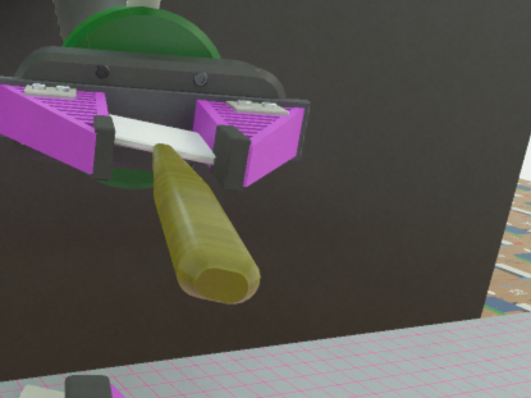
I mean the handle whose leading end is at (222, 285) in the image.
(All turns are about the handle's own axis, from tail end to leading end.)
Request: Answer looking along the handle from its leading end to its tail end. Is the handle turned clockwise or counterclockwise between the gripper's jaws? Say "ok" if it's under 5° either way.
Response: clockwise
